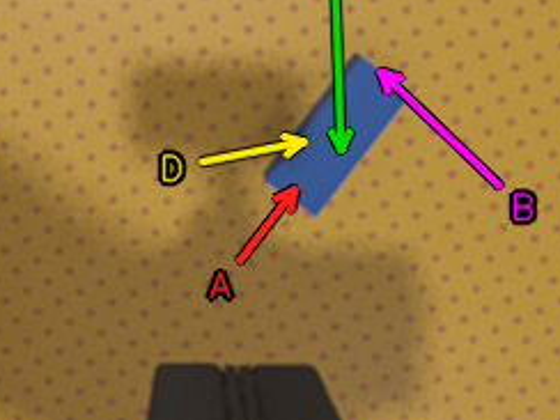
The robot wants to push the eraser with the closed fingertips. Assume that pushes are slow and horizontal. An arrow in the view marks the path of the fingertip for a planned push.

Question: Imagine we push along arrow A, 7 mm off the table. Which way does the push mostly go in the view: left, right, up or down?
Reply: up

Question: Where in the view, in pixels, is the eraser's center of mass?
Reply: (335, 134)

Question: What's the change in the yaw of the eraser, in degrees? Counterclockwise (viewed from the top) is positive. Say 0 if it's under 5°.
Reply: 0
